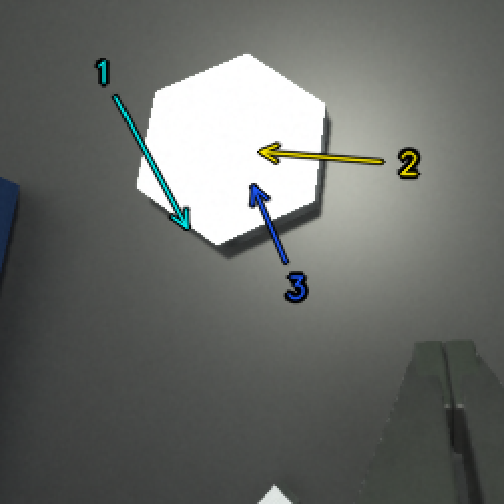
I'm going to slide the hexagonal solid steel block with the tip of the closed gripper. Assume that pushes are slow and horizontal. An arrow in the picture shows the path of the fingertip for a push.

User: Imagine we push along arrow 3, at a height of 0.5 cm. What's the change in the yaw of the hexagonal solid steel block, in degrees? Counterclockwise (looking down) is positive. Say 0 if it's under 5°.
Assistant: 0
